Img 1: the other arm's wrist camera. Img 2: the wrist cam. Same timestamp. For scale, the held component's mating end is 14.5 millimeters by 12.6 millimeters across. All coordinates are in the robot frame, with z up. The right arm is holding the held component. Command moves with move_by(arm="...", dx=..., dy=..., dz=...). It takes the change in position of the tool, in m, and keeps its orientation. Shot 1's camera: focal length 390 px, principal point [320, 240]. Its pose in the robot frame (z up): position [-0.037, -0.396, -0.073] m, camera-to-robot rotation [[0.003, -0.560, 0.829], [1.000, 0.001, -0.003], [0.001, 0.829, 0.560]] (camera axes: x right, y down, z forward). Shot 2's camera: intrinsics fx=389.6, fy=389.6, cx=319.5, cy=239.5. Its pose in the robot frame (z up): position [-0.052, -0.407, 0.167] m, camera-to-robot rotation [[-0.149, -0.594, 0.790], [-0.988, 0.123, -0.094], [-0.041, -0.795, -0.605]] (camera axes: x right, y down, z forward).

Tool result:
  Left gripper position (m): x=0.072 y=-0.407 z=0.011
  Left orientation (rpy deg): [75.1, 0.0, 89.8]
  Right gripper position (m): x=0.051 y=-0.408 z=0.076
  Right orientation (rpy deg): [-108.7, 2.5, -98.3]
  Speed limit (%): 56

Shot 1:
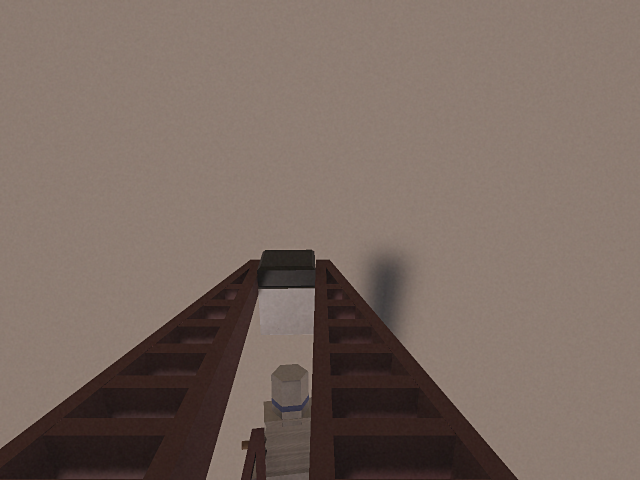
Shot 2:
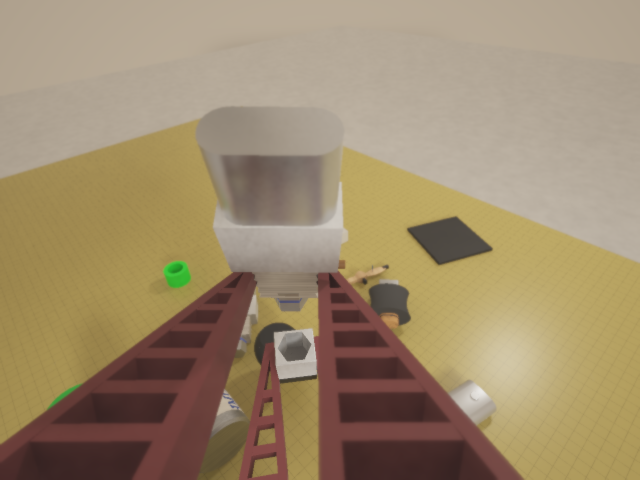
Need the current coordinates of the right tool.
x=0.051 y=-0.408 z=0.076
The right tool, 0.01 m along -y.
move_by(arm="right", dx=0.000, dy=-0.010, dz=0.000)
